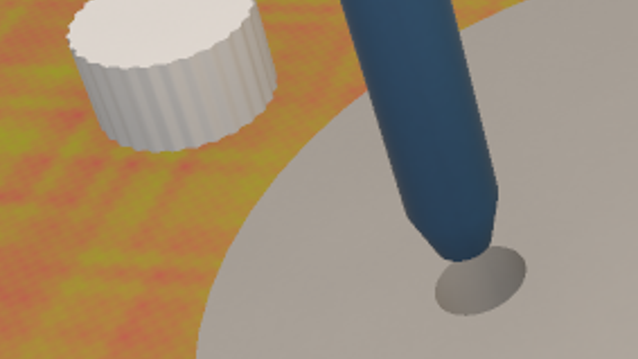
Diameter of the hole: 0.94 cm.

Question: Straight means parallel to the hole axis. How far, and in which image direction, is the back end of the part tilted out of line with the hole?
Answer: 7° to the right

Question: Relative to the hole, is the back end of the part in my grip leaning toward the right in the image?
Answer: Yes

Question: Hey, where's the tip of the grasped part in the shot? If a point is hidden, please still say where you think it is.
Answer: (463, 242)

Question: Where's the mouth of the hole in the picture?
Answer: (480, 280)

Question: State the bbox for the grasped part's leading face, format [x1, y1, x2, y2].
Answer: [435, 223, 491, 261]

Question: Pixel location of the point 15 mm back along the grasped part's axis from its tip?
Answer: (428, 114)

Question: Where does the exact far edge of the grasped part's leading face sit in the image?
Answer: (456, 226)

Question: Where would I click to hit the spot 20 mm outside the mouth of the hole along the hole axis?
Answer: (407, 121)

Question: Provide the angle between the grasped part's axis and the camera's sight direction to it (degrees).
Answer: 51

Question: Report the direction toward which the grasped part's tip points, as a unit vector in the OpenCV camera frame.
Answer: [0.15, 0.78, 0.61]

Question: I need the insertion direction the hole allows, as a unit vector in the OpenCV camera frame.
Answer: [0.28, 0.75, 0.60]

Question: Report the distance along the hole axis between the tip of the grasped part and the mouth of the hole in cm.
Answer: 0.56 cm

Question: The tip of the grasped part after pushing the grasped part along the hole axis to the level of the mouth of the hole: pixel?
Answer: (482, 284)

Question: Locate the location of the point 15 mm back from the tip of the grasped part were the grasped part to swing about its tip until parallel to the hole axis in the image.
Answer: (407, 119)

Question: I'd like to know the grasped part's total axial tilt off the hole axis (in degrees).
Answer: 7
